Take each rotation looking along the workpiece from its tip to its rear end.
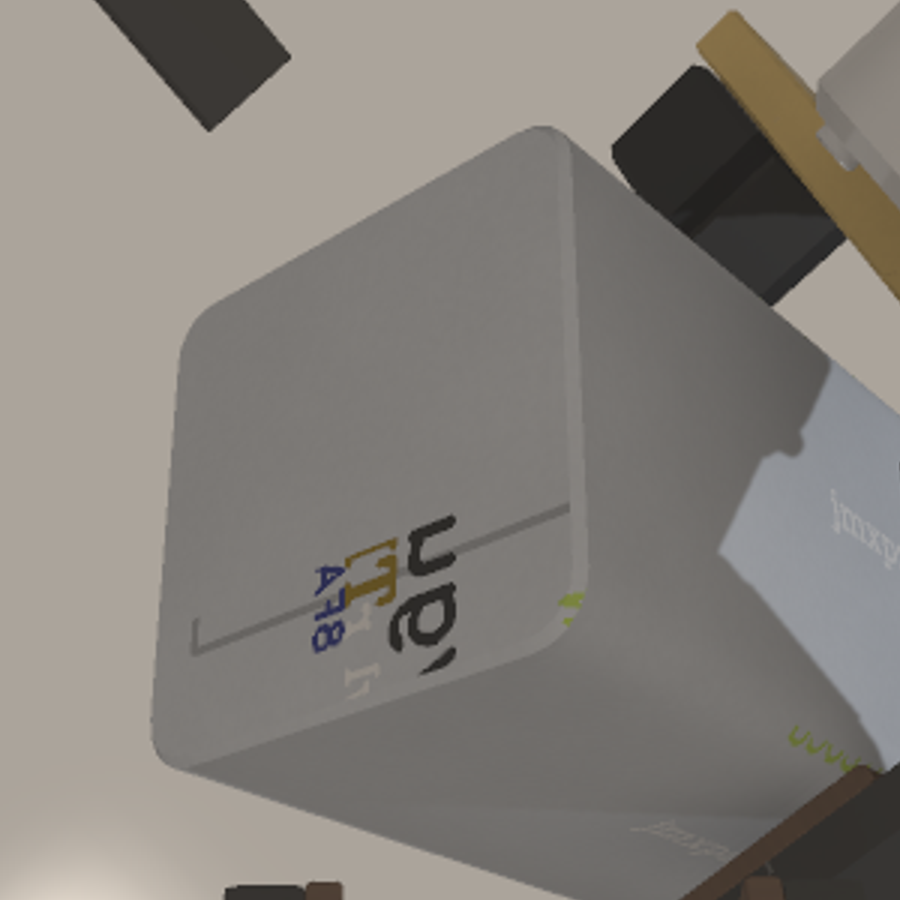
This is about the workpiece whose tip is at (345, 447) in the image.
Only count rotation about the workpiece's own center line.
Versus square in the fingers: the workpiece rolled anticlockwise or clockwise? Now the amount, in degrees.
clockwise, 24.2 degrees
